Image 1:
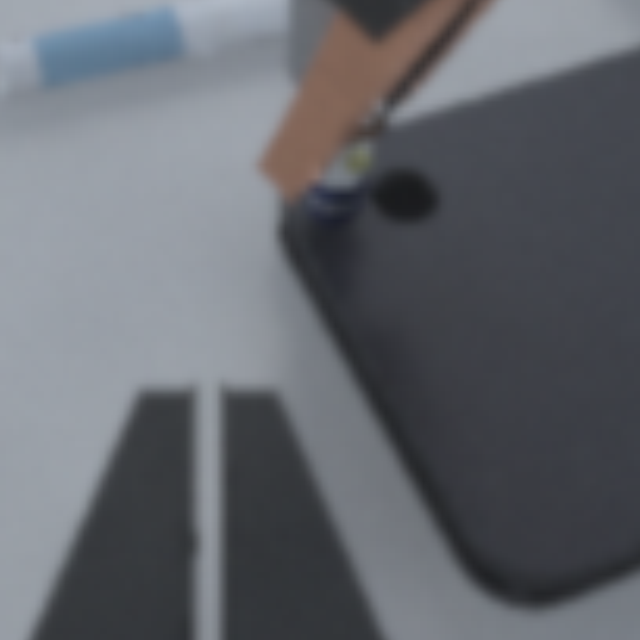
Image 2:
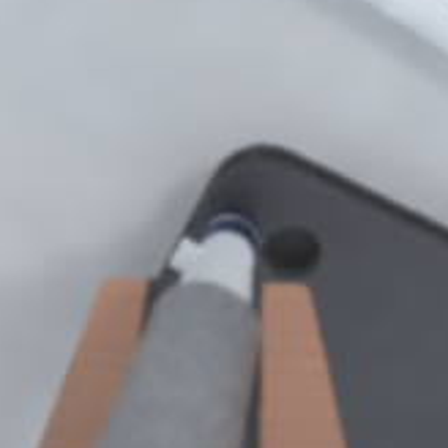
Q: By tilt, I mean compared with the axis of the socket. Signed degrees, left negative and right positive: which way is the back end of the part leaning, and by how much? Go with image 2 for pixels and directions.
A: -4°

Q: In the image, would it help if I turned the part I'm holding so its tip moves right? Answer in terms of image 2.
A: No

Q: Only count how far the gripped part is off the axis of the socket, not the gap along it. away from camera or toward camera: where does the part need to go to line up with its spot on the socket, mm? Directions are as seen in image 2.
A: away from camera, 5 mm

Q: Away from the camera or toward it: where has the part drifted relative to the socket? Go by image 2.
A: Toward it

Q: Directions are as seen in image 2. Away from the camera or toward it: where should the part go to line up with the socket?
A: Away from it

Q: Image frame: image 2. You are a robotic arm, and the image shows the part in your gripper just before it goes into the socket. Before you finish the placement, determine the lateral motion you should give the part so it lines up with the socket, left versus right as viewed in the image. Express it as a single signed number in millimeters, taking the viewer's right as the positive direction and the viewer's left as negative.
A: +10 mm

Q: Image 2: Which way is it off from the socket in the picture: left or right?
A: Left

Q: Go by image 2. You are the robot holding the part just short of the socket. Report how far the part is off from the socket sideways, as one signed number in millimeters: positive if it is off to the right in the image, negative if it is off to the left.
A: -10 mm
